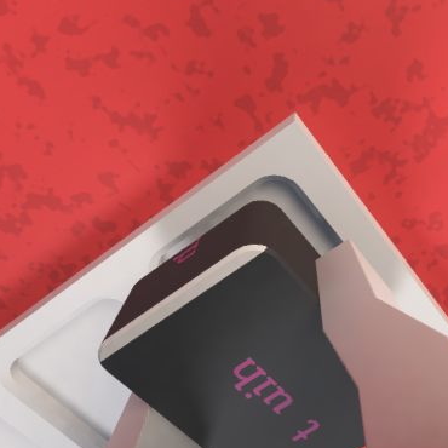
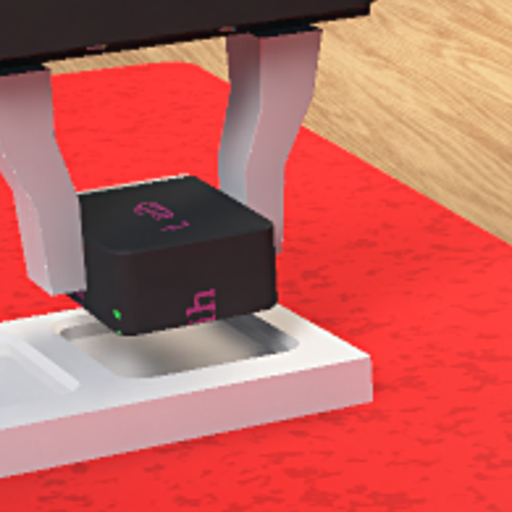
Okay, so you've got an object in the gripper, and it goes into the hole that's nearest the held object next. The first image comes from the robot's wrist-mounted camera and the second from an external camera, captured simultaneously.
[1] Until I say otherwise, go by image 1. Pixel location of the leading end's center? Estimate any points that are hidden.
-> (268, 321)

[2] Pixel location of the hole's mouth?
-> (279, 299)

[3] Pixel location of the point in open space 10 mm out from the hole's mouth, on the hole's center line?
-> (278, 321)

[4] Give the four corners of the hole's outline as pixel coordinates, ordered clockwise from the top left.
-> (145, 268), (279, 173), (402, 327), (279, 401)

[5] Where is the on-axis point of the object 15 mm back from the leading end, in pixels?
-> (265, 365)

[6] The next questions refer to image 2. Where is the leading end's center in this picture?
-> (161, 292)

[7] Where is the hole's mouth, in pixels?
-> (172, 334)

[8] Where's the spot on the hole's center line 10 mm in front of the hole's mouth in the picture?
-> (169, 296)

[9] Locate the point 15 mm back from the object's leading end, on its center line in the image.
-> (156, 236)

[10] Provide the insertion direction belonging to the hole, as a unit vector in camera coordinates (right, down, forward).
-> [0.05, 0.96, 0.29]

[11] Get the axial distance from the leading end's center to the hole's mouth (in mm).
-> 10.8

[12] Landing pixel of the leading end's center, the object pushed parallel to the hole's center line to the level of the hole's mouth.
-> (164, 333)

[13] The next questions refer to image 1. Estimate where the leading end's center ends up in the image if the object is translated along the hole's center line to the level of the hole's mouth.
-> (270, 296)

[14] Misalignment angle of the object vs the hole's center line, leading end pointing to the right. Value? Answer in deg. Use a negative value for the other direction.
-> -1

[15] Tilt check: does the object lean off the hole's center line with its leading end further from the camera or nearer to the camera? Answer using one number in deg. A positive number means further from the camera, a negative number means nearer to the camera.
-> -2

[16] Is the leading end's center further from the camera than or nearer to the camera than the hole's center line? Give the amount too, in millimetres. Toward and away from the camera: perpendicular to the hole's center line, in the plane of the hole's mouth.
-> 0.6 mm nearer

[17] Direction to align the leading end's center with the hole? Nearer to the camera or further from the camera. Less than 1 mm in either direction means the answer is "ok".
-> ok
